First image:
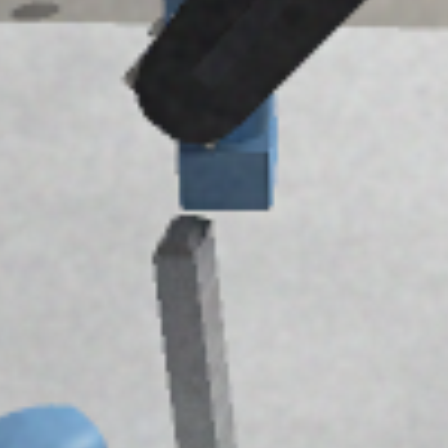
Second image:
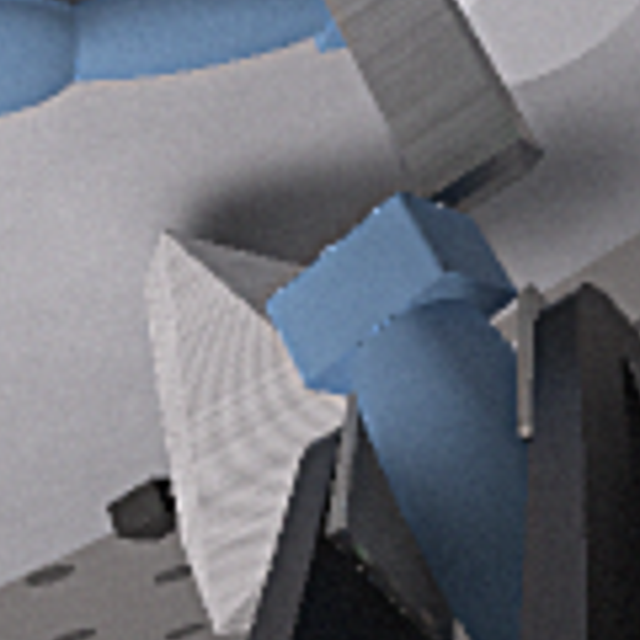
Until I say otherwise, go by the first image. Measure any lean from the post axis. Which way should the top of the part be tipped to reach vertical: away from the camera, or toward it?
away
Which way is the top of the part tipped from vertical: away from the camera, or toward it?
toward
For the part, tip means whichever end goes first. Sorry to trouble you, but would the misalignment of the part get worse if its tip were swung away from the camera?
Yes
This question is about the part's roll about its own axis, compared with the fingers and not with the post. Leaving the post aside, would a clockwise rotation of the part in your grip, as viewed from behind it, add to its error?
No
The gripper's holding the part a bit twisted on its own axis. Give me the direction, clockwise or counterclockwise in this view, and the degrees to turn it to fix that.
Clockwise, 4°
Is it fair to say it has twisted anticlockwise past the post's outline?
Yes
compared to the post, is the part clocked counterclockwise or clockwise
counterclockwise
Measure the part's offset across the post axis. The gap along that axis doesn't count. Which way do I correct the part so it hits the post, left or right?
left
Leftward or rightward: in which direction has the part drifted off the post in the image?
Rightward
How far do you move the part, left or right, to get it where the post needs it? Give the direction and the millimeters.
6.5 mm left
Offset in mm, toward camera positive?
-9.2 mm
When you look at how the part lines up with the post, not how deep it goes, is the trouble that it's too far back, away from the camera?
Yes
